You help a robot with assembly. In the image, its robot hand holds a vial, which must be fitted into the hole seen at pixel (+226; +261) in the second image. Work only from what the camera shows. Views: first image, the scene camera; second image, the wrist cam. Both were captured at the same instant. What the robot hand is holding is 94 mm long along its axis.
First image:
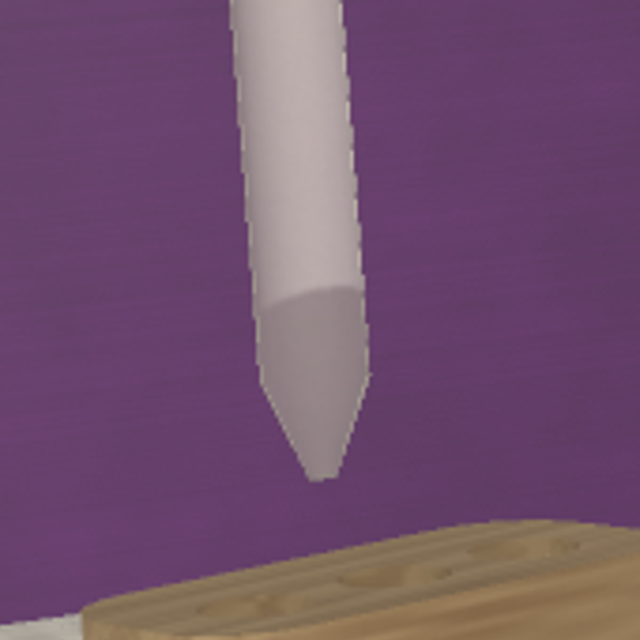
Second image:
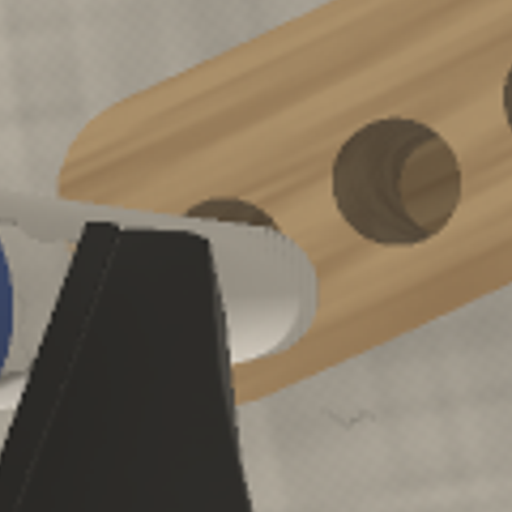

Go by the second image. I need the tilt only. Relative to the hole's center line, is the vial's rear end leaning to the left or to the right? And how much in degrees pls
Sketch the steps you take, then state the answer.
Tip at [276, 290]
50 mm back along its center line: [95, 296]
If it were straight, that would be at [87, 326]
The difference has a component of 7.6 px to the right
At about 17.35 px/mm, that's 7.6 / 17.35 = 0.4 mm
Its rear end leans asin(0.4 / 50) = 0° that way
Final answer: 0°

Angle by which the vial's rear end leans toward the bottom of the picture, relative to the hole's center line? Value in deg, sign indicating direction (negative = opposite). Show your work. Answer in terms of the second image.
Tip at [276, 290]
50 mm back along its center line: [95, 296]
If it were straight, that would be at [87, 326]
The difference has a component of 30.3 px toward the top of the picture
At about 17.73 px/mm, that's 30.3 / 17.73 = 1.7 mm
Its rear end leans asin(1.7 / 50) = 2° that way, so its tip points toward the bottom of the picture
Final answer: -2

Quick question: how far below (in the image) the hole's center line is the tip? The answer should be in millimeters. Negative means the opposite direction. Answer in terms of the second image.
1.7

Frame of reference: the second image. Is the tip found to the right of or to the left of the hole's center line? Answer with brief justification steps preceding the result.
Tip at [276, 290], hole at [226, 261]
Gap along the axis ≈ 11.8 mm
Pushed straight in, it lands at [304, 284]
Its miss has a component of 78.4 px to the right
Scale that way ≈ 11.09 px/mm
Offset = 78.4 / 11.09 = 7.1 mm
Final answer: right
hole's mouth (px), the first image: [255, 606]
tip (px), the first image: [322, 477]
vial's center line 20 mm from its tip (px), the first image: [306, 266]
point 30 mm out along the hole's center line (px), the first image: [230, 291]
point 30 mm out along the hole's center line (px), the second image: [130, 270]
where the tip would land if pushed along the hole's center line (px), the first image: [332, 601]
